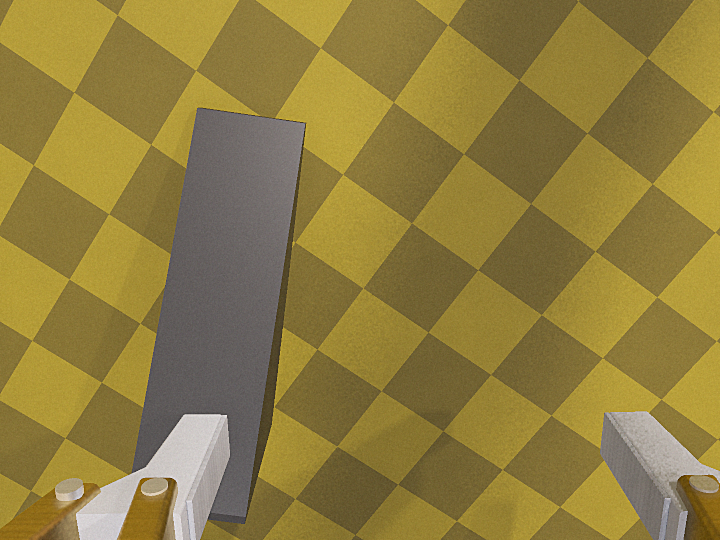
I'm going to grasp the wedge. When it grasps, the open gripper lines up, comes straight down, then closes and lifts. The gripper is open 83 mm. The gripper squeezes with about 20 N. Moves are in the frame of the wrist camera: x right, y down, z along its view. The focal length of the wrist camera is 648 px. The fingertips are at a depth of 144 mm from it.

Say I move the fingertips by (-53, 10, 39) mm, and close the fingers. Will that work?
Yes

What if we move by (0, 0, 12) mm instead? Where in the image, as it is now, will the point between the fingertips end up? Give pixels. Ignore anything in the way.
(410, 421)

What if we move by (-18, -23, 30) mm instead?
(339, 320)

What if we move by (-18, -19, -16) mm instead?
(328, 358)

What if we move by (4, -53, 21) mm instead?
(423, 205)

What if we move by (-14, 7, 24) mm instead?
(352, 439)

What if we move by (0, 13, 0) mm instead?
(414, 492)
